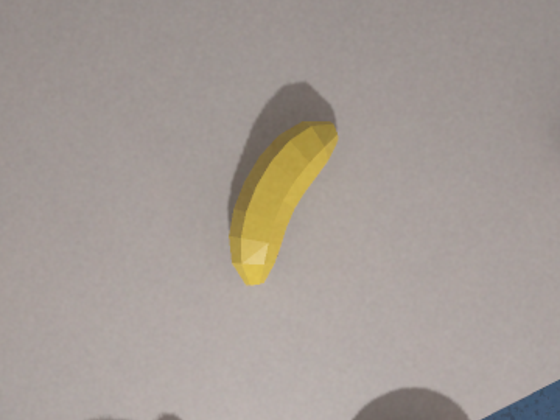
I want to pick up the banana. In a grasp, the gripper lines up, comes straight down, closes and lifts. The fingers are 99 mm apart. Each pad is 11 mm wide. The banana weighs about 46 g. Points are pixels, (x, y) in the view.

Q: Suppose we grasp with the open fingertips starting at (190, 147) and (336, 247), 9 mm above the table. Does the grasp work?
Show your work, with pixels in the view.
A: Way in: clear.
The fingers overlap it by 19 mm from their tips.
Width at the pads: 31 mm
Once gripped, the pads press on it about 5° from head-on.
Weight: about 46 g
Center of mass: (274, 198), 3 mm horizontally from the middle of where it's gripped
The pads can hold that.
Answer: Yes
